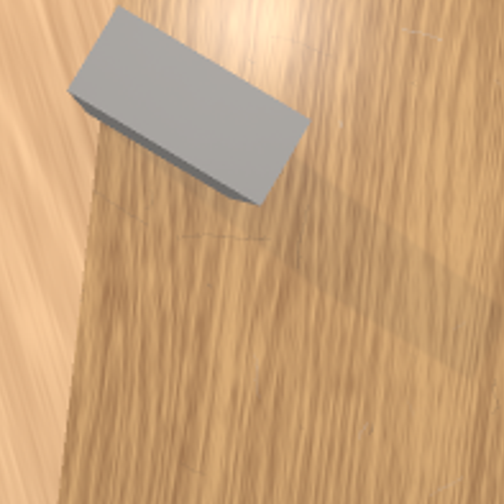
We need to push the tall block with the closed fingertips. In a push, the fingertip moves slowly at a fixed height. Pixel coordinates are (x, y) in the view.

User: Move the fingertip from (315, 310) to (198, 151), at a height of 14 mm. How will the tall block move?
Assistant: It slides along with almost no turn.
